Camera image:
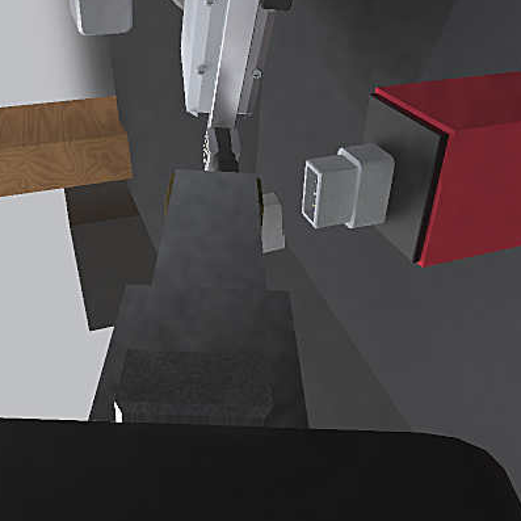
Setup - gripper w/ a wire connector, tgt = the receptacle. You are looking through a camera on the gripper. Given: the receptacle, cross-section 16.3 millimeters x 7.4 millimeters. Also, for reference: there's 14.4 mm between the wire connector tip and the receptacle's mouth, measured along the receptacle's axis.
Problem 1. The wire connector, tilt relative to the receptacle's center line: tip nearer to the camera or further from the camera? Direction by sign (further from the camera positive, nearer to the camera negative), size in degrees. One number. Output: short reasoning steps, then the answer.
If it were straight, the wire connector would be seen about 69° from end-on
It's seen about 78° from end-on
Its tail end leans 78 - 69 = 9° further from the camera, so its tip points nearer to the camera
Answer: -9
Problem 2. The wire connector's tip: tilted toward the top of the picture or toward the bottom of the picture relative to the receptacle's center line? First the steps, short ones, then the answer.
Tip at x=279, y=220
10 mm back along its center line: x=245, y=228
If it were straight, that would be at x=246, y=226
The difference has a component of 2.2 px toward the bottom of the picture
At about 3.55 px/mm, that's 2.2 / 3.55 = 0.6 mm
Its tail end leans asin(0.6 / 10) = 3° that way, so its tip points toward the top of the picture
Answer: Up
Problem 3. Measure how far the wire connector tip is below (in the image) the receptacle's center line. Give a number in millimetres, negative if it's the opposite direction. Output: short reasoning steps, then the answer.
Tip at x=279, y=220, receptacle at x=310, y=194
Gap along the axis ≈ 14.4 mm
Pushed straight in, it lands at x=325, y=212
Its miss has a component of 20.0 px toward the bottom of the picture
Scale that way ≈ 3.34 px/mm
Offset = 20.0 / 3.34 = 6.0 mm
Answer: +6.0
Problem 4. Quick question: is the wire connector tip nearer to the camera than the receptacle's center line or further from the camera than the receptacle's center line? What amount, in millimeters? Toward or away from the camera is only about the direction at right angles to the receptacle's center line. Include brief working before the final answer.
Tip at x=279, y=220, receptacle at x=310, y=194
Gap along the axis ≈ 14.4 mm
Pushed straight in, it lands at x=325, y=212
Its miss has a component of 11.5 px nearer to the camera
Scale that way ≈ 1.43 px/mm
Offset = 11.5 / 1.43 = 8.0 mm
Answer: Nearer, 8.0 mm
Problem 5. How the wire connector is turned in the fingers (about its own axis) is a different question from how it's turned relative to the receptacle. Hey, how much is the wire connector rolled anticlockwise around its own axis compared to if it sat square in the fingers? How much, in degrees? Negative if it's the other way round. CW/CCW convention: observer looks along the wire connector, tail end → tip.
-1
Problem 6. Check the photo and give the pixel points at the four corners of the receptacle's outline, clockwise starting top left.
x=307, y=165, x=318, y=175, x=313, y=223, x=303, y=211
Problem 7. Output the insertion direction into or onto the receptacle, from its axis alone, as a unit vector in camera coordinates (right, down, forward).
[0.95, -0.17, 0.27]
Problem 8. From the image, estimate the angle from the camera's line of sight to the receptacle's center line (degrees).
66°
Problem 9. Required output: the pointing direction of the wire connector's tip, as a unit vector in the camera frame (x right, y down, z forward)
[0.97, -0.23, 0.12]
